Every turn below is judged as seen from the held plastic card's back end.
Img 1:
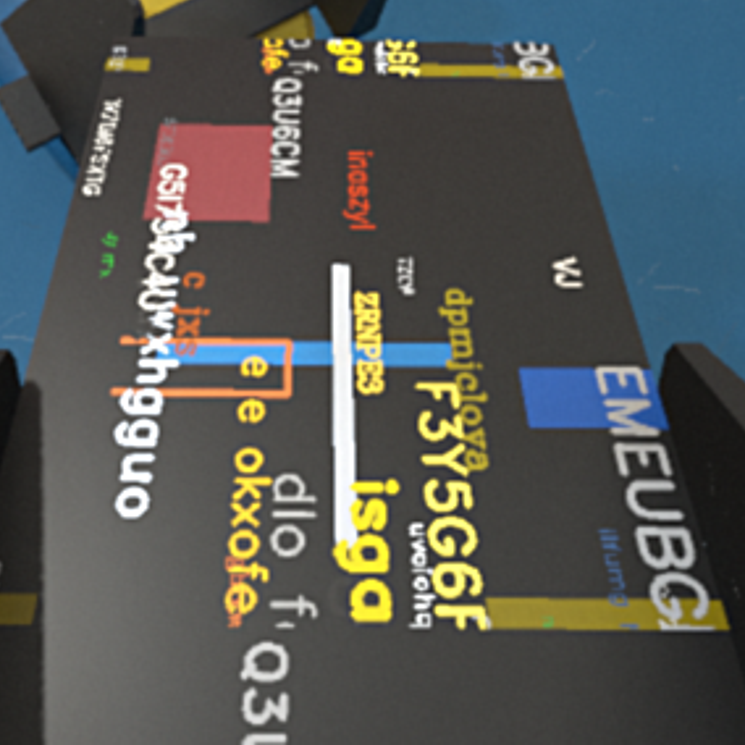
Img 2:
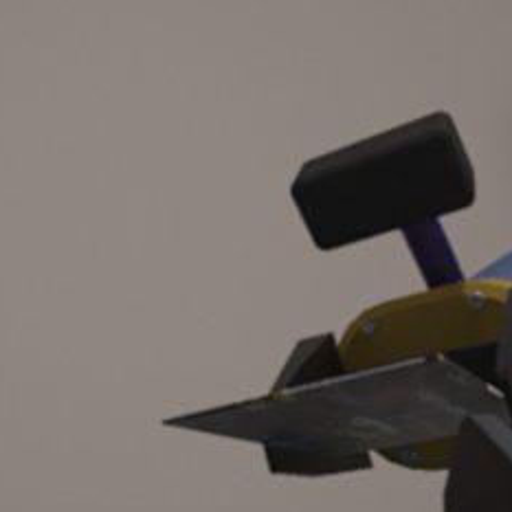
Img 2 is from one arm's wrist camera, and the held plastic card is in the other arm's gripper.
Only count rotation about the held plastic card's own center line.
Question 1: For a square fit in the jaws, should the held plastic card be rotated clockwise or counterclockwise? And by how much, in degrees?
1° counterclockwise
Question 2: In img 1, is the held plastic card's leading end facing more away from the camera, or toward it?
Away
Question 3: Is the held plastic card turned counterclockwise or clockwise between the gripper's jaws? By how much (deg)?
1° clockwise
